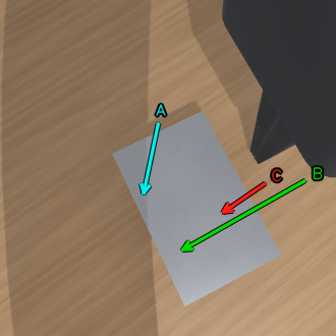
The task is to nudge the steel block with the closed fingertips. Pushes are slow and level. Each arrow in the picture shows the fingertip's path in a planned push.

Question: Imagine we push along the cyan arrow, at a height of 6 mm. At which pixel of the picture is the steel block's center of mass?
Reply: (194, 207)

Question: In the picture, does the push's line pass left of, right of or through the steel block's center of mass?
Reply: Left of it

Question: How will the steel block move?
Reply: It slides, and turns counterclockwise by about 25° (seen from above).
